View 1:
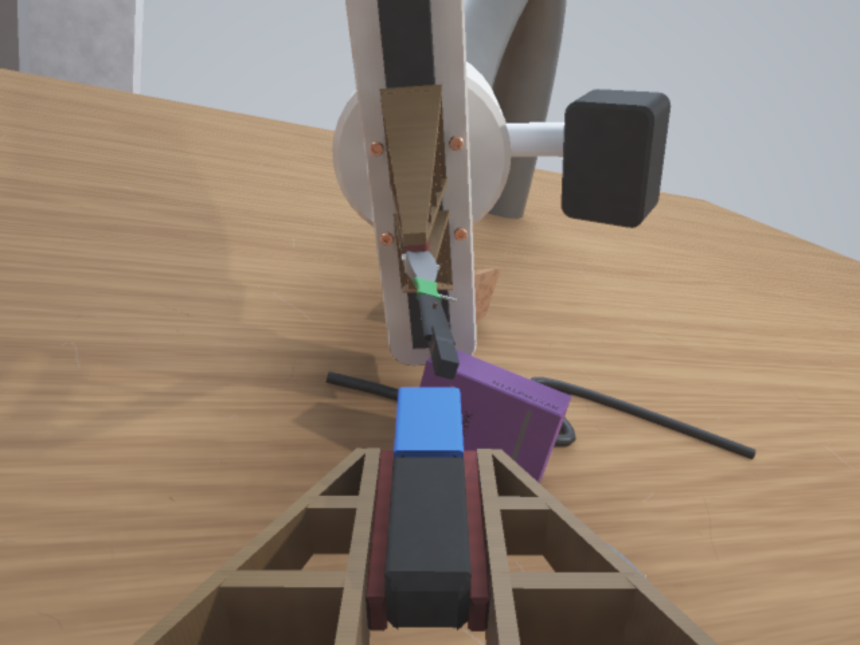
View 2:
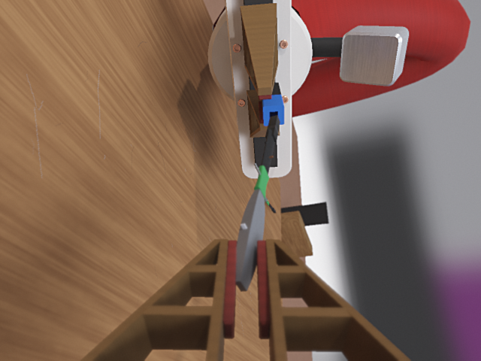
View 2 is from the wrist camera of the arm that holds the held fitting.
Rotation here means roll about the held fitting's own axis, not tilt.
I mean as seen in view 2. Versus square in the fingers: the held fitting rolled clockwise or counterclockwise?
counterclockwise

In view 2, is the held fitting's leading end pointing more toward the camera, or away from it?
away
